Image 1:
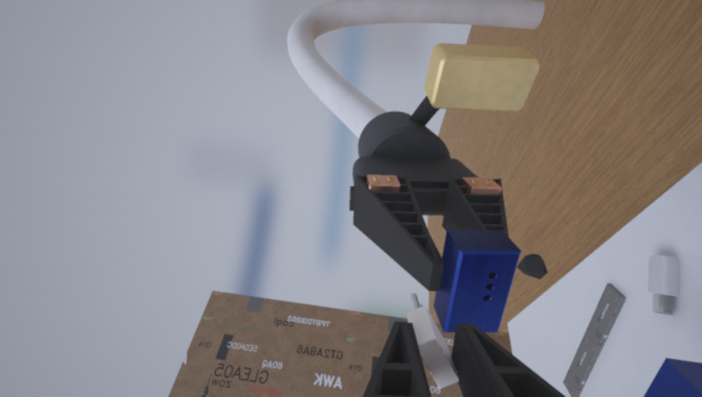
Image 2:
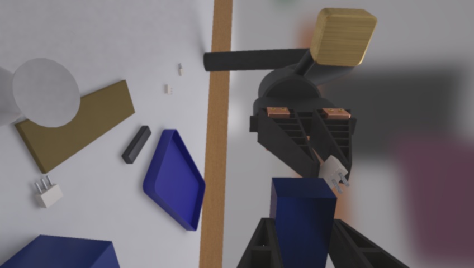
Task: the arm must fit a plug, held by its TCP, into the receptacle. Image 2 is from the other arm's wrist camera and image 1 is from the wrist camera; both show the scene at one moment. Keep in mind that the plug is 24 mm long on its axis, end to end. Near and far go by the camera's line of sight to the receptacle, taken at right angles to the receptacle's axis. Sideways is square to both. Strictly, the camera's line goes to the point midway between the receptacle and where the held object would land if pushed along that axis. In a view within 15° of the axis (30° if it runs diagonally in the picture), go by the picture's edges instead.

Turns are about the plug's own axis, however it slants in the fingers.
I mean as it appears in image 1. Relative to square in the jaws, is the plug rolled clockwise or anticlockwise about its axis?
anticlockwise

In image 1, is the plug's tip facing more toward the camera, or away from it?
away

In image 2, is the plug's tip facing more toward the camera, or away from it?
toward
